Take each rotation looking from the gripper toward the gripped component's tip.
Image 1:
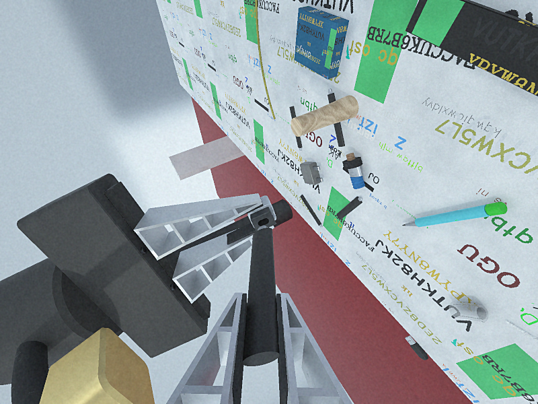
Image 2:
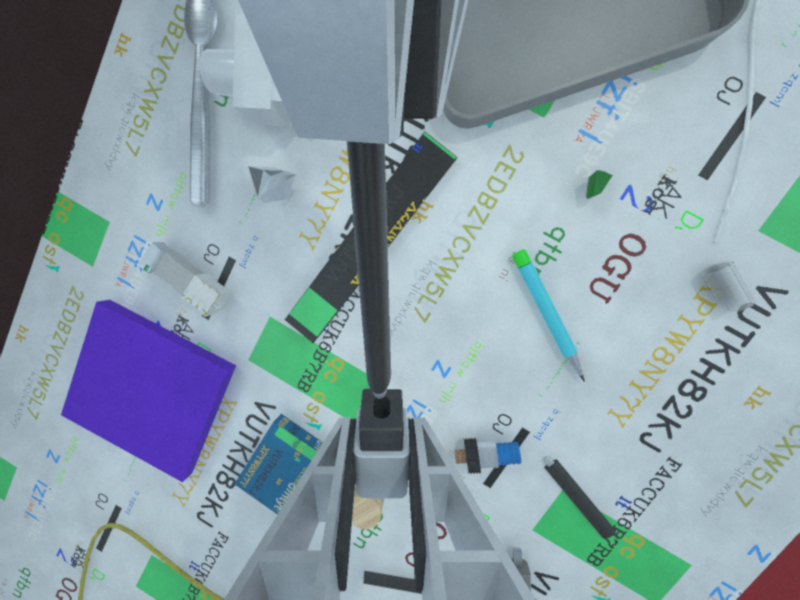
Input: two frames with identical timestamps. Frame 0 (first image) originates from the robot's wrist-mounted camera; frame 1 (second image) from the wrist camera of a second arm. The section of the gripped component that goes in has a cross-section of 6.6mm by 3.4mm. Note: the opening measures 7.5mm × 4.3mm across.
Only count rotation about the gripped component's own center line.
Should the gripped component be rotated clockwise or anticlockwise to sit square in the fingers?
Clockwise
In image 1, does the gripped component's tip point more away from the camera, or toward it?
Away
